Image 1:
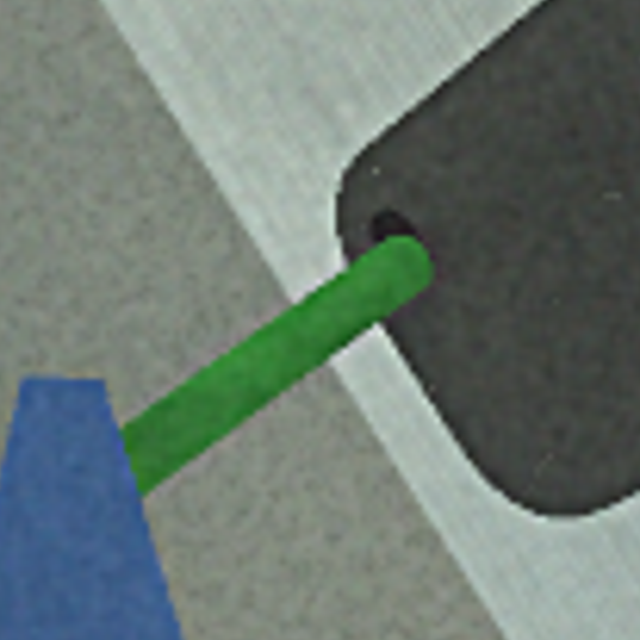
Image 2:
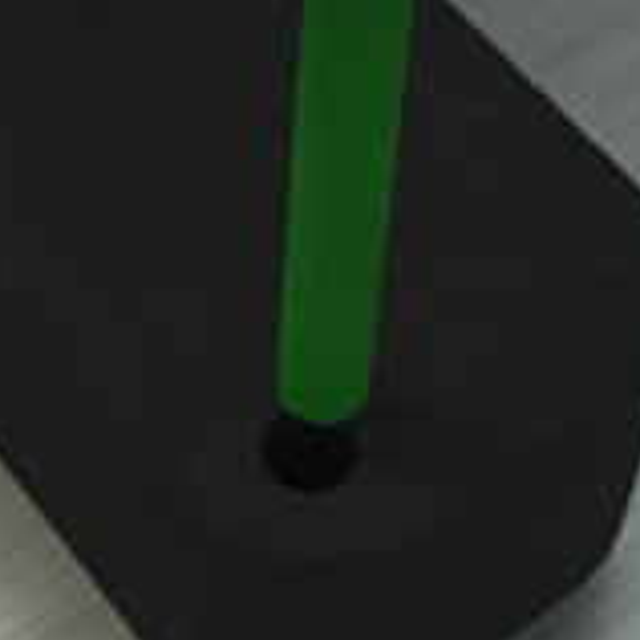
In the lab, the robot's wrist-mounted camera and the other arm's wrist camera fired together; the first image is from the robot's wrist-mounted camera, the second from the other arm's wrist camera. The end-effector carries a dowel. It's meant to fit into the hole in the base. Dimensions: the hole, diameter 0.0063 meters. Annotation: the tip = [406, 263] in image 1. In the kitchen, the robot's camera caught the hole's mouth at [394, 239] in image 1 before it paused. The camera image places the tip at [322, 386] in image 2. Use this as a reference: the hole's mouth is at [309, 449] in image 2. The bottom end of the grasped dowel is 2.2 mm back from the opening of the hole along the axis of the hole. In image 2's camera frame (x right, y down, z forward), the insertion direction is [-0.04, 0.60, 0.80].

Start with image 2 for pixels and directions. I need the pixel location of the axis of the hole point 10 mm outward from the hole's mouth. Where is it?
[316, 364]
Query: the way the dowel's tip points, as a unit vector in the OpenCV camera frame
[-0.05, 0.68, 0.73]
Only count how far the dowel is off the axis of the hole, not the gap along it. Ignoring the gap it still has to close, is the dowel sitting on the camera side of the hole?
No
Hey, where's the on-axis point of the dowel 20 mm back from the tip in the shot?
[342, 169]
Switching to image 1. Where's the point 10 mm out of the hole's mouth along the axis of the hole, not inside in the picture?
[321, 281]
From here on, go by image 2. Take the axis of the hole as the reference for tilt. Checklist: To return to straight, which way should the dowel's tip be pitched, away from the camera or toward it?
The tip should be pitched 6° away from the camera.
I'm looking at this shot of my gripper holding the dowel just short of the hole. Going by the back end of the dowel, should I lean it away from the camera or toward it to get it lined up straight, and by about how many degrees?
Toward the camera, 6°
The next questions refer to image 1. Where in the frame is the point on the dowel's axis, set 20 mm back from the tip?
[271, 360]
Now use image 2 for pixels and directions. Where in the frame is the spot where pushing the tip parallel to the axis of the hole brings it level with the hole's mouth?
[321, 404]
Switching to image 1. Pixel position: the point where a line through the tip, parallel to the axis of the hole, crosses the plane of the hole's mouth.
[422, 254]
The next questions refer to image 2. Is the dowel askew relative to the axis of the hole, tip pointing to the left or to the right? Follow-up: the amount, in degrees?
0°
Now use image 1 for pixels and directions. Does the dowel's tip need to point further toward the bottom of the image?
Yes
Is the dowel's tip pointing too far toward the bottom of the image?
No
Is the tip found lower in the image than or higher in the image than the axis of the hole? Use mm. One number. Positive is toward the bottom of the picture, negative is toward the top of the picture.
2
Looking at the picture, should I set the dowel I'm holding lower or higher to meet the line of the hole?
higher
